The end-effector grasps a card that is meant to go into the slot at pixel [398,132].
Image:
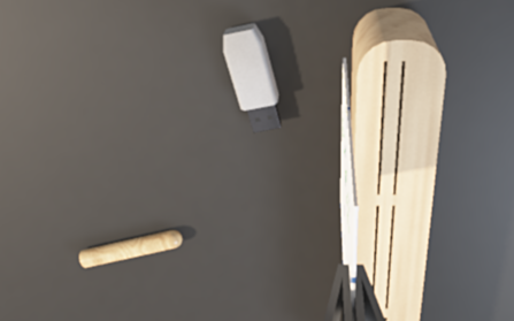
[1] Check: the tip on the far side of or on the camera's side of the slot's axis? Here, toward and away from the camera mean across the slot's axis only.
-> camera's side

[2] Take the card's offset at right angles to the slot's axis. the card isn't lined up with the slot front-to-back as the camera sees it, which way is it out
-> forward, toward the camera

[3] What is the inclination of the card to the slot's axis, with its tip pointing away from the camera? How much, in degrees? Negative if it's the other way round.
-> 0

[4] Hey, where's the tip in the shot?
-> [343, 133]

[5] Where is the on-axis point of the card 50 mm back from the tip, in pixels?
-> [347, 215]

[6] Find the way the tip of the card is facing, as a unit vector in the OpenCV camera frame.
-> [0.00, -0.52, 0.85]

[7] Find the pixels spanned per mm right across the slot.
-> 2.8

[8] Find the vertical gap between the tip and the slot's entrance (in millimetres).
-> 12.4 mm

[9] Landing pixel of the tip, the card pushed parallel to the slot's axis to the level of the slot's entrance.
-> [342, 117]
